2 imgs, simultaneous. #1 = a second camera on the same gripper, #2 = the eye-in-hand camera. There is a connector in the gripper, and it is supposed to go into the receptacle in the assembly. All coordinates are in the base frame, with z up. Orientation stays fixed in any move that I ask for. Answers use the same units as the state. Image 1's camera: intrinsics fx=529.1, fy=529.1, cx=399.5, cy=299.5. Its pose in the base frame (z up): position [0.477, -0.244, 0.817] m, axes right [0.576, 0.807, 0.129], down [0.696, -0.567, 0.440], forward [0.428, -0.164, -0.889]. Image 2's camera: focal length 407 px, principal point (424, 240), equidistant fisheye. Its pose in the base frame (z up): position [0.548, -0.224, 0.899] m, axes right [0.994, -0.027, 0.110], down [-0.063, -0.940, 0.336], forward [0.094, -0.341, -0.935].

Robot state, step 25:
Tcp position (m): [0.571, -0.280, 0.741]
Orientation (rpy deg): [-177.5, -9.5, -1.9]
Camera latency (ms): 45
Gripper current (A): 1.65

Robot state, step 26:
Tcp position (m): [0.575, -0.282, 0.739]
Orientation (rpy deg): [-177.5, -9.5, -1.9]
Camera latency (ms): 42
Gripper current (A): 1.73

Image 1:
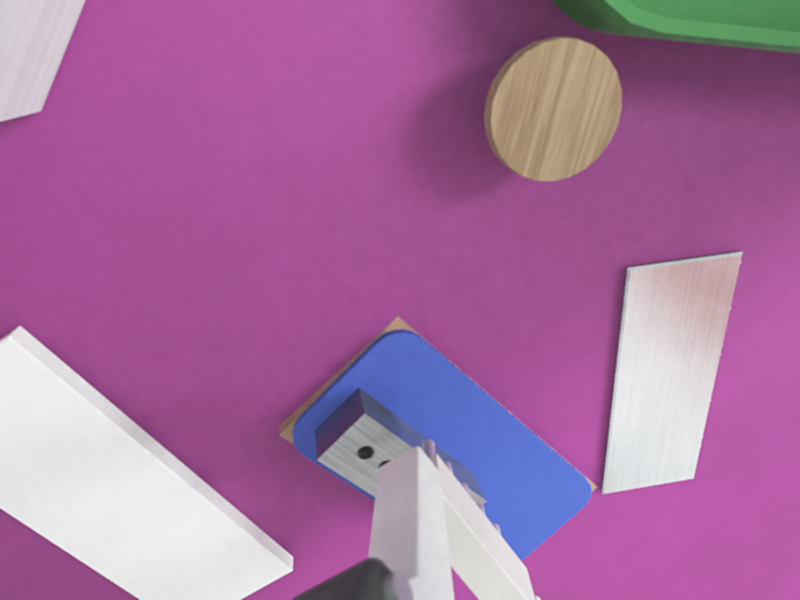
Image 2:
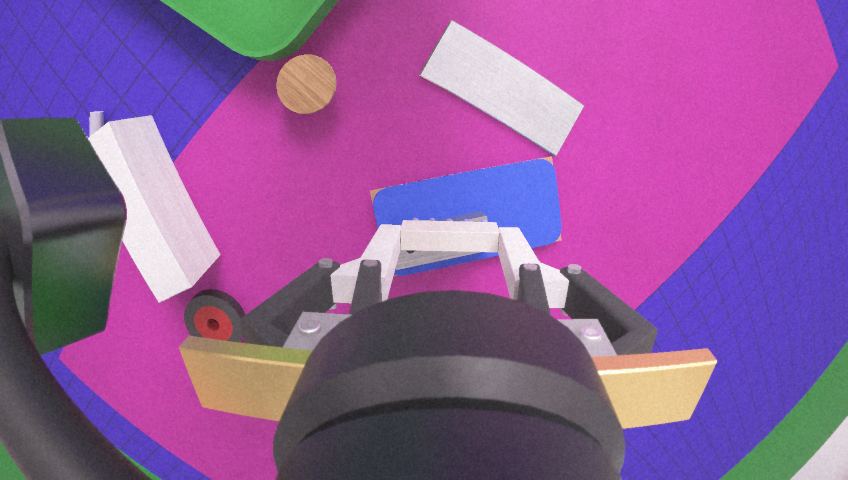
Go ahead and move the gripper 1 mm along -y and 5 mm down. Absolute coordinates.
[0.575, -0.283, 0.734]

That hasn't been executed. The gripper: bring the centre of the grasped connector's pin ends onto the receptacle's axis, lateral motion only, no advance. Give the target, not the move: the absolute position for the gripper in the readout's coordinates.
[0.572, -0.295, 0.740]

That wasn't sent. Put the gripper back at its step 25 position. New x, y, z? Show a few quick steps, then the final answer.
Now at [0.575, -0.282, 0.739]
Move by [-0.004, 0.002, 0.002]
x: 0.575 - 0.004 = 0.571
y: -0.282 + 0.002 = -0.280
z: 0.739 + 0.002 = 0.741
Answer: [0.571, -0.280, 0.741]
